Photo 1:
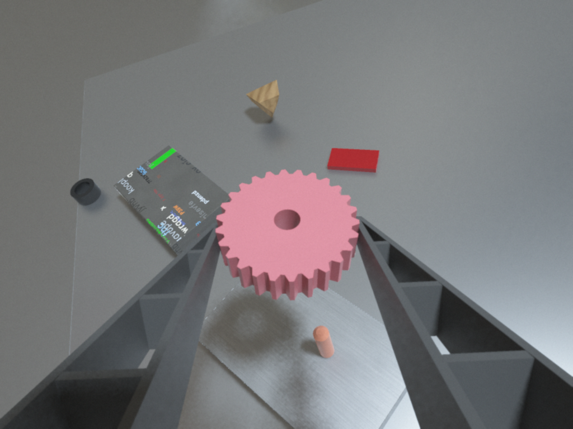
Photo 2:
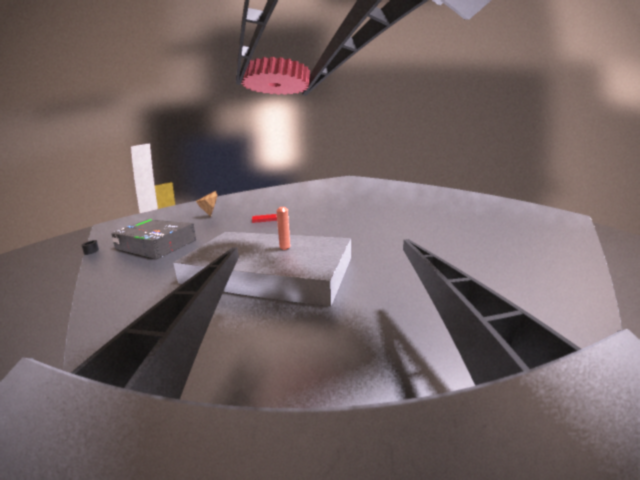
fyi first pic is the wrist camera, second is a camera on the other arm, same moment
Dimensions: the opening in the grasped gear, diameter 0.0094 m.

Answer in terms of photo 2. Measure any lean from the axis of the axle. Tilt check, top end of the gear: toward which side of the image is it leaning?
Right

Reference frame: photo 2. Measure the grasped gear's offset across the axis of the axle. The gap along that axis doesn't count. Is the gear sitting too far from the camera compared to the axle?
Yes

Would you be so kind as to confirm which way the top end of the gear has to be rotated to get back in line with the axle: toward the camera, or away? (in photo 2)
Toward
